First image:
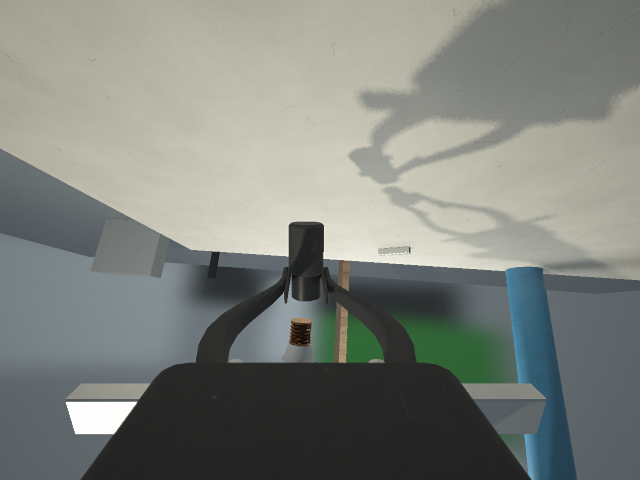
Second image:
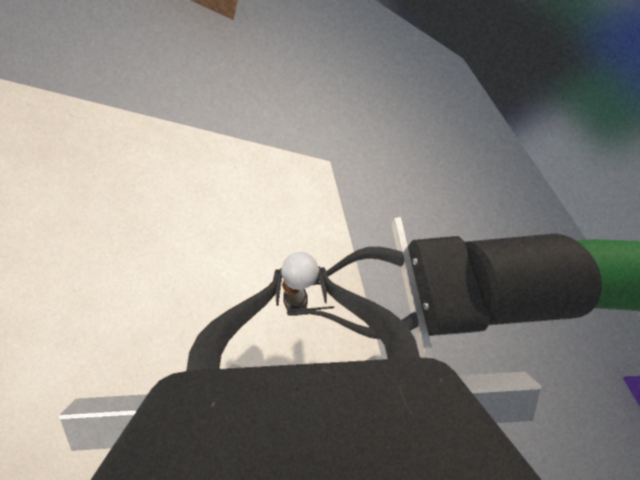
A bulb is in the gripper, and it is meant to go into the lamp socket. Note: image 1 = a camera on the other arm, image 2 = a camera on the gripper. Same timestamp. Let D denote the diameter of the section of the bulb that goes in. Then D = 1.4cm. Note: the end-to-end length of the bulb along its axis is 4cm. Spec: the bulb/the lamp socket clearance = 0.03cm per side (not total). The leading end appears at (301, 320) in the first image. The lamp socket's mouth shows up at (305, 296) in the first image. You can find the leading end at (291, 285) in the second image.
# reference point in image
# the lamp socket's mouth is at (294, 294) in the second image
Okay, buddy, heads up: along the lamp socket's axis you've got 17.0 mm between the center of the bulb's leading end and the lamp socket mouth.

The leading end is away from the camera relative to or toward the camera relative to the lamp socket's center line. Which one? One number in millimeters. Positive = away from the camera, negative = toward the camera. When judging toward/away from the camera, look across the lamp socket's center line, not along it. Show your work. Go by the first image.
The first image: leading end at (301, 320), lamp socket at (305, 296)
The second image: leading end at (291, 285), lamp socket at (294, 294)
Let g be the gap along the axis, d the offset away from the first image's camera, and s the offset to the right in the first image
s ≈ -2.6 mm
In the first image it looks 15.0 mm out along the axis: 0.92 g - 0.38 d = 15.0
In the second image it looks -1.5 mm across the axis (right is positive): -0.99 d - 0.1 s = -1.5
Solving: g = 17.0 mm, d = 1.8 mm
Final answer: +1.8
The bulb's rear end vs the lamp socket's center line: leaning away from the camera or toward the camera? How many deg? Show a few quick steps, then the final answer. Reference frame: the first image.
Leading end at (301, 320)
20 mm back along its center line: (299, 352)
If it were straight, that would be at (301, 348)
The difference has a component of 4.3 px toward the camera
At about 0.93 px/mm, that's 4.3 / 0.93 = 4.6 mm
Its rear end leans asin(4.6 / 20) = 13° that way, so its leading end points away from the camera
Final answer: 13° toward
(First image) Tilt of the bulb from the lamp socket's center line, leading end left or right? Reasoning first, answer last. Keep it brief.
Leading end at (301, 320)
20 mm back along its center line: (299, 352)
If it were straight, that would be at (301, 348)
The difference has a component of 2.4 px left
At about 1.57 px/mm, that's 2.4 / 1.57 = 1.5 mm
Its rear end leans asin(1.5 / 20) = 4° that way, so its leading end points right
Final answer: Right
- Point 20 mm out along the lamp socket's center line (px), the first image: (305, 326)
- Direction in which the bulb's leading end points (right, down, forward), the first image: [0.08, -1.00, 0.04]
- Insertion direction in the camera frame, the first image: [0.01, -0.98, -0.19]
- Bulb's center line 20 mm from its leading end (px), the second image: (297, 275)
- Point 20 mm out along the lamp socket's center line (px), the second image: (293, 288)
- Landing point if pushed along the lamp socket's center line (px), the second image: (292, 290)
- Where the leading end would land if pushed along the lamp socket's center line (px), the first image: (301, 294)
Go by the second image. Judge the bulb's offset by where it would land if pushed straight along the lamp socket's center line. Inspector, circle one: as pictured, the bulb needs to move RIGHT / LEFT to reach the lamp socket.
Right
